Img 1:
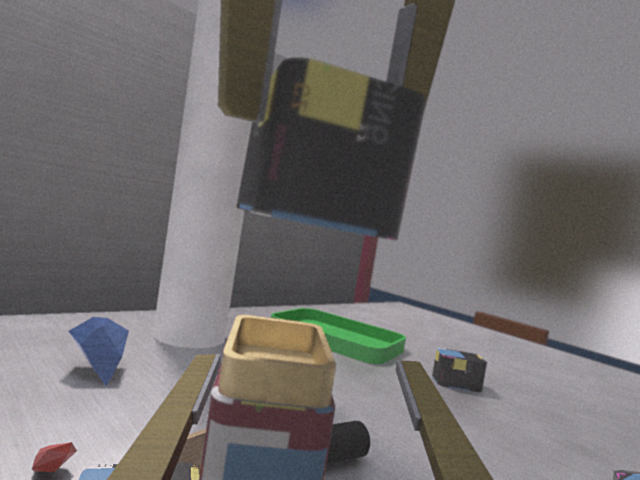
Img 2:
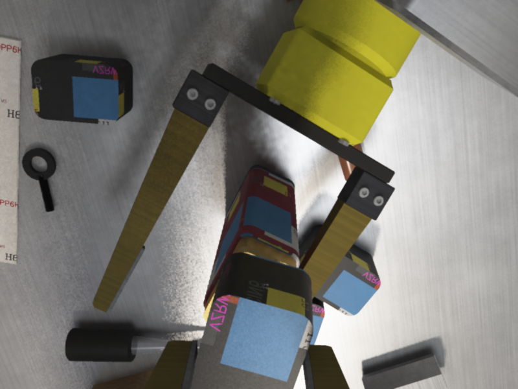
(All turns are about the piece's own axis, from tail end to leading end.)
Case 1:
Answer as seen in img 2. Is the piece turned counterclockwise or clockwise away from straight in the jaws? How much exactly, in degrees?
Clockwise, 13°
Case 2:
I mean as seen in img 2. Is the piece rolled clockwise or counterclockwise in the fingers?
Clockwise
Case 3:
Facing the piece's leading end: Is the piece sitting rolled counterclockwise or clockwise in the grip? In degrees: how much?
Counterclockwise, 13°
